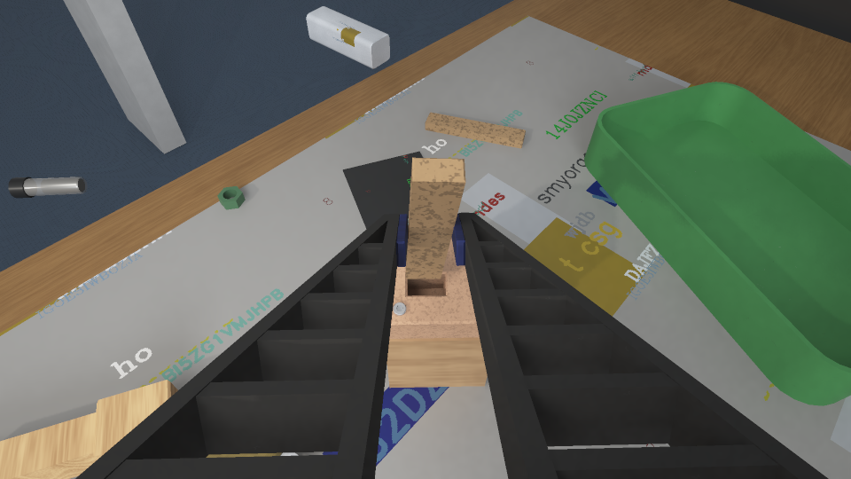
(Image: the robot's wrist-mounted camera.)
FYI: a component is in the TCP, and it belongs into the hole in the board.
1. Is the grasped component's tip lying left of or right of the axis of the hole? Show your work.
Tip at (422, 270), hole at (426, 284)
Gap along the axis ≈ 6.9 mm
Pushed straight in, it lands at (422, 277)
Its miss has a component of 4.0 px left
Scale that way ≈ 2.66 px/mm
Offset = 4.0 / 2.66 = 1.5 mm
So: Left
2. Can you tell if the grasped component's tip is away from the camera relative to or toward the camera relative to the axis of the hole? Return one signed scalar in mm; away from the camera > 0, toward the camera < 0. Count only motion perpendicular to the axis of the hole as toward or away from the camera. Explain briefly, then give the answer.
Tip at (422, 270), hole at (426, 284)
Gap along the axis ≈ 6.9 mm
Pushed straight in, it lands at (422, 277)
Its miss has a component of 6.5 px away from the camera
Scale that way ≈ 2.52 px/mm
Offset = 6.5 / 2.52 = 2.6 mm
So: 2.6
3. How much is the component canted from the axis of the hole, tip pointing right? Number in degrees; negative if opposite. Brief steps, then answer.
Tip at (422, 270)
50 mm back along its center line: (432, 207)
If it were straight, that would be at (425, 206)
The difference has a component of 7.7 px right
At about 3.65 px/mm, that's 7.7 / 3.65 = 2.1 mm
Its back end leans asin(2.1 / 50) = 2° that way, so its tip points left
So: -2
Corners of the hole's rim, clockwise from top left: (407, 273), (445, 273), (446, 294), (407, 295)
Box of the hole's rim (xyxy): [407, 273, 446, 295]
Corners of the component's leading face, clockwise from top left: (406, 263), (438, 263), (439, 278), (406, 278)
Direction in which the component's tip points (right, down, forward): [-0.07, 0.41, 0.91]
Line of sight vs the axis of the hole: 19°
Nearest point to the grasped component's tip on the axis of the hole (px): (426, 277)
